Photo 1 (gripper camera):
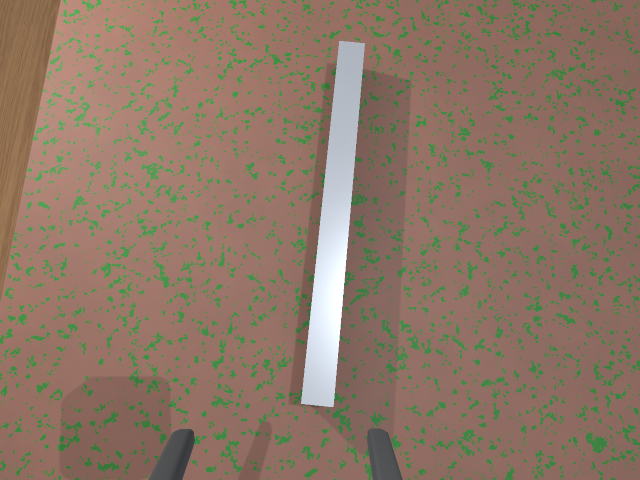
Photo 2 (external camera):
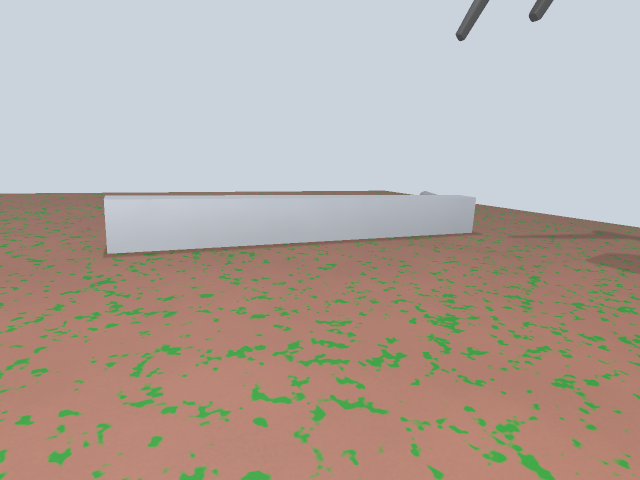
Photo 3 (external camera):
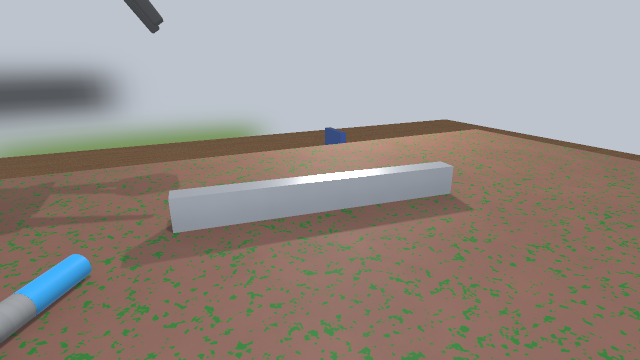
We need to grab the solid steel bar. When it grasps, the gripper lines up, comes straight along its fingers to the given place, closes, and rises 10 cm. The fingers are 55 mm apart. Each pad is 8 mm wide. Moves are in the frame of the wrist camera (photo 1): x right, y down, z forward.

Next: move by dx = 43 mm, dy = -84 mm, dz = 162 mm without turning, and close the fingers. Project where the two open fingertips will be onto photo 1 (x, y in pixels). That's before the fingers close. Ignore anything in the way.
(324, 210) and (400, 210)

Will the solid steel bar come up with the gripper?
No
